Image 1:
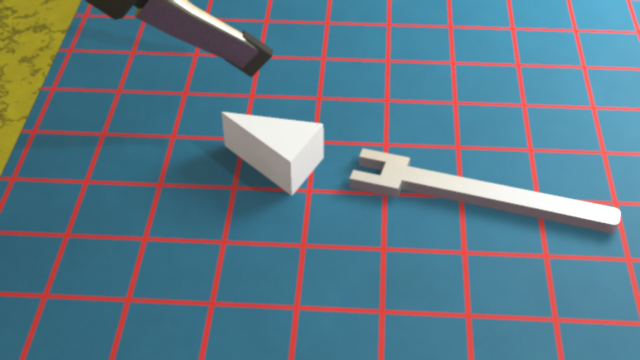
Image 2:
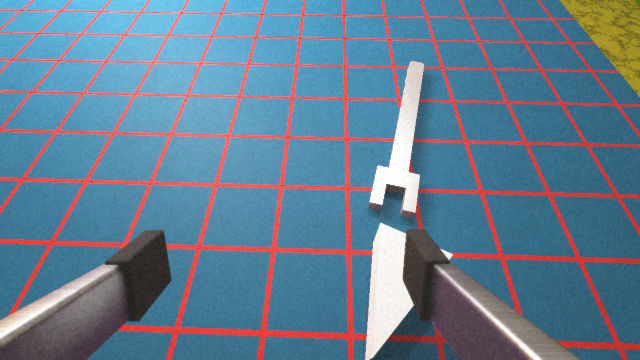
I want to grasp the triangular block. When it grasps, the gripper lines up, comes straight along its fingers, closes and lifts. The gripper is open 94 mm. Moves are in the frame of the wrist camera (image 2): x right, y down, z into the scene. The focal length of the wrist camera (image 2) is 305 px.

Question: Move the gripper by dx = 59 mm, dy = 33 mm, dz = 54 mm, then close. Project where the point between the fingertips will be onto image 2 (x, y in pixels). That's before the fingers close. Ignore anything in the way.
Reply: (399, 289)

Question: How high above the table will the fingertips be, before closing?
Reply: 18 mm

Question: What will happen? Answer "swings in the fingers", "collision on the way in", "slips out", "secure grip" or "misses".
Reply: secure grip

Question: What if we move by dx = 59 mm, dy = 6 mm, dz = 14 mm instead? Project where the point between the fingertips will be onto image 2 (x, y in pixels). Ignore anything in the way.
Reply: (421, 261)

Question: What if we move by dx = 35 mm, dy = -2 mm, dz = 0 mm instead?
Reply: (372, 250)

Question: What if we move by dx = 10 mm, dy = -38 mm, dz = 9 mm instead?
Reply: (312, 162)

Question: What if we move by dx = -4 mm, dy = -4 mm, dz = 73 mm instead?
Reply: (292, 220)

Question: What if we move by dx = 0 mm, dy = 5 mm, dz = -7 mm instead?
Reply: (283, 273)

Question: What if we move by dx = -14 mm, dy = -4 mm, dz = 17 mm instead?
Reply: (259, 238)

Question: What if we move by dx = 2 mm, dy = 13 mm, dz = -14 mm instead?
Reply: (286, 302)

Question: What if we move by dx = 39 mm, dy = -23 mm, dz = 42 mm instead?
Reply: (367, 193)
